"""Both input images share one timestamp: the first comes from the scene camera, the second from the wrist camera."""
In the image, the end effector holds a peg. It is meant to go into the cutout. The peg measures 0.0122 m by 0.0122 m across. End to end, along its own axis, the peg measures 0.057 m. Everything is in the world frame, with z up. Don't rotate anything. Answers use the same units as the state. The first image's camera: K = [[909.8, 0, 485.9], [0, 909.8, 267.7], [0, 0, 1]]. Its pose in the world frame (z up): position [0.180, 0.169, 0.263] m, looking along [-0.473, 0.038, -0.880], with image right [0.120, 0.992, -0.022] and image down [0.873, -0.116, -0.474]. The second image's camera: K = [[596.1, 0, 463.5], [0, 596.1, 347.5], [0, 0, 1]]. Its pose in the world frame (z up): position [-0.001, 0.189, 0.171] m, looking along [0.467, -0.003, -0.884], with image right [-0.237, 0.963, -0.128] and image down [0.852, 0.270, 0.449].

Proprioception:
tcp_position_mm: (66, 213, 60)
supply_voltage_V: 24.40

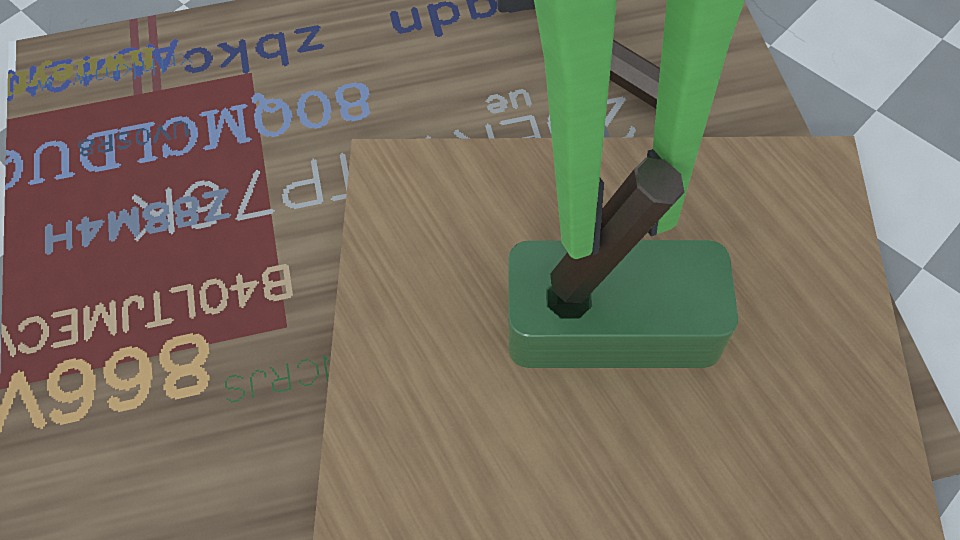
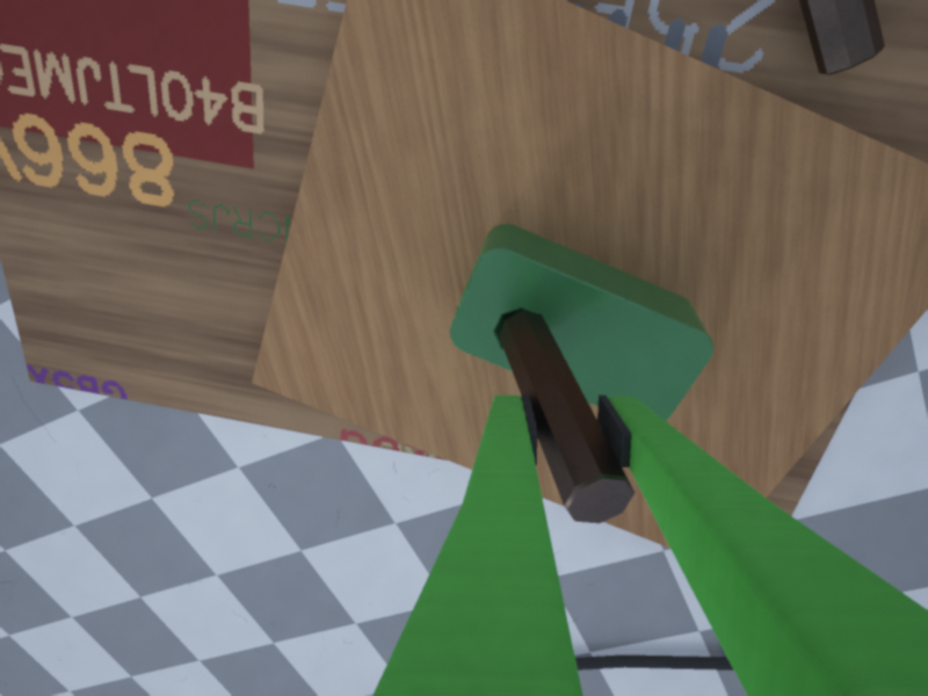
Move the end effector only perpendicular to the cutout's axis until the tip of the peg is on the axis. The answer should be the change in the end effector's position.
(2, 0, 0)
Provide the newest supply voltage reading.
24.40 V
